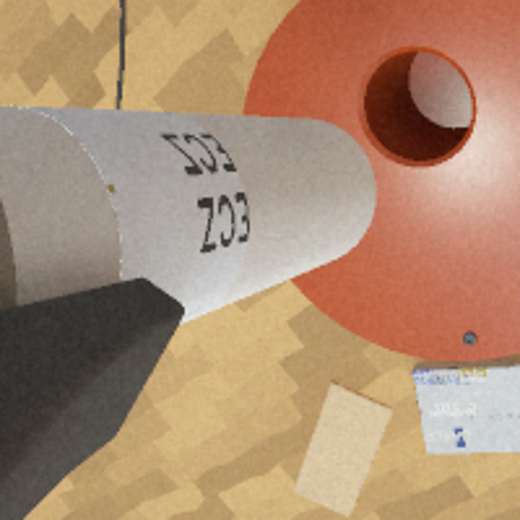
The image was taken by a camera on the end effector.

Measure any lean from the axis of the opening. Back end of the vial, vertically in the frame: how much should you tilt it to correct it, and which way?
11.7°, down
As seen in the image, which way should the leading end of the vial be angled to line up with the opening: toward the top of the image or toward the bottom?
top
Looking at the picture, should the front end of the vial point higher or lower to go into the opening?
higher
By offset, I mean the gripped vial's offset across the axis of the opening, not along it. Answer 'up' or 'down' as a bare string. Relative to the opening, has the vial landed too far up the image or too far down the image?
down
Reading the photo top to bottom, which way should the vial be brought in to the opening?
Toward the top
